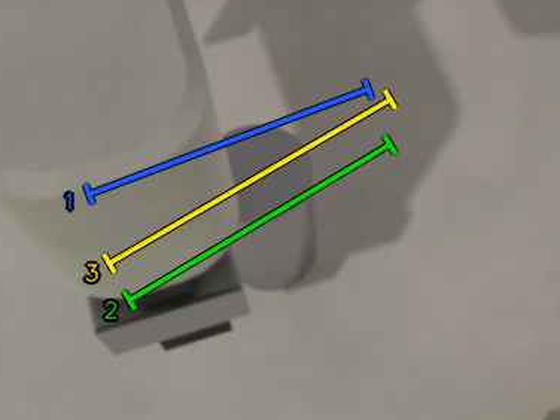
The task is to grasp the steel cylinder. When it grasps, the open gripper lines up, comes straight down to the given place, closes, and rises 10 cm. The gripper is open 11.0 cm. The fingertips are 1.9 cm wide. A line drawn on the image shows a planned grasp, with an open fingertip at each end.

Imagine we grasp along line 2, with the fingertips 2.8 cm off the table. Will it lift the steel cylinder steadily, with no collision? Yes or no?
Yes
